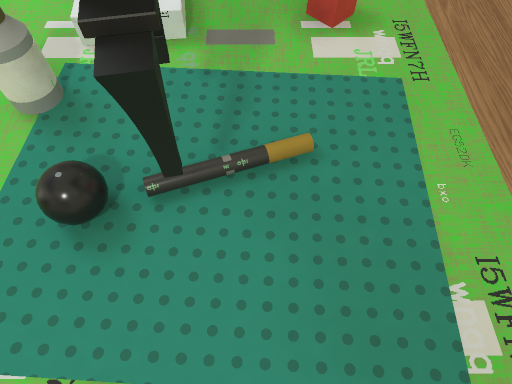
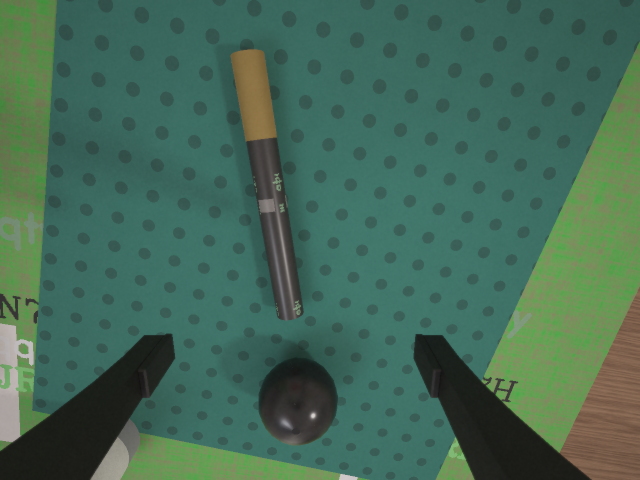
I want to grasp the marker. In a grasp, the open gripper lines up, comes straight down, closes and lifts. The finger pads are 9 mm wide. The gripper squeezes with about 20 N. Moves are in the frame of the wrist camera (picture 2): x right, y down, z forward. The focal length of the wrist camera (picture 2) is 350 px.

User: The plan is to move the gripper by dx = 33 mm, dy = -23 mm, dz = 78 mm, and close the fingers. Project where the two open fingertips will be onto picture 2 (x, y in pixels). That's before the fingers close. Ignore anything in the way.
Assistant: (293, 261) and (436, 261)

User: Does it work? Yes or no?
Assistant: No
